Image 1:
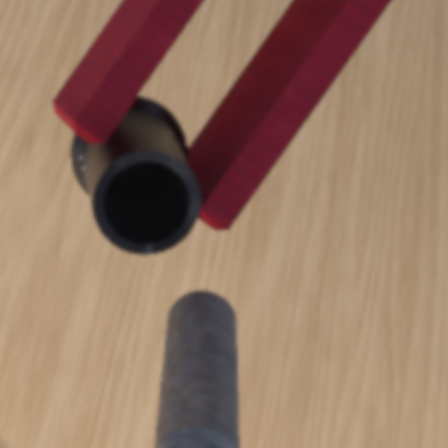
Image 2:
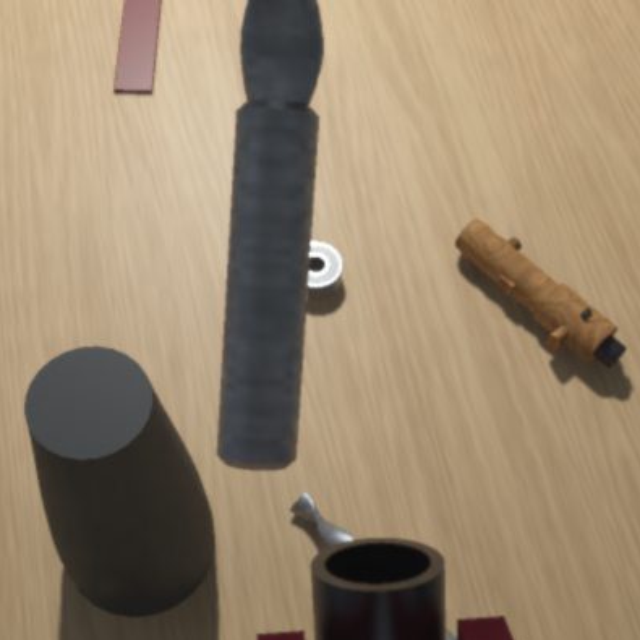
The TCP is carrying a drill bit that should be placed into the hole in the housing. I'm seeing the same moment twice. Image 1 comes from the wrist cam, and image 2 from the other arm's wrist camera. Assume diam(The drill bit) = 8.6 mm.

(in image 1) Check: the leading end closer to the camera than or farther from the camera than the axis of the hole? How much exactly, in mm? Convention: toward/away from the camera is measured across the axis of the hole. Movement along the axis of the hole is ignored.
13.6 mm farther
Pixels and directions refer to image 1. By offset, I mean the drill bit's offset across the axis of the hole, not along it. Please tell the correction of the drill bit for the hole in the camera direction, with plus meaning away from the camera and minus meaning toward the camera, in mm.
-13.6 mm
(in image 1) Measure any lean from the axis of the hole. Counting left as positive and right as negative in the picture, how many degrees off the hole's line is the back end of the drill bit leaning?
8.7°
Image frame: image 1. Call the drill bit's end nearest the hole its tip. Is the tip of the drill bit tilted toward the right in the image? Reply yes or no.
yes
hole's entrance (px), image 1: [146, 203]
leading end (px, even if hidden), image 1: [201, 320]
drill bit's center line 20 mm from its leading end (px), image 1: [199, 391]
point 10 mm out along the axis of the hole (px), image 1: [155, 228]
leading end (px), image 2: [256, 464]
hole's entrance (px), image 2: [377, 562]
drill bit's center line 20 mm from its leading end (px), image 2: [267, 277]
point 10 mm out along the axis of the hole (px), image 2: [374, 470]
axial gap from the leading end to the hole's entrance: 9.5 mm
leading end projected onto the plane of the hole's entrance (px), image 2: [261, 546]
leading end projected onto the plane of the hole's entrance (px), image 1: [191, 292]
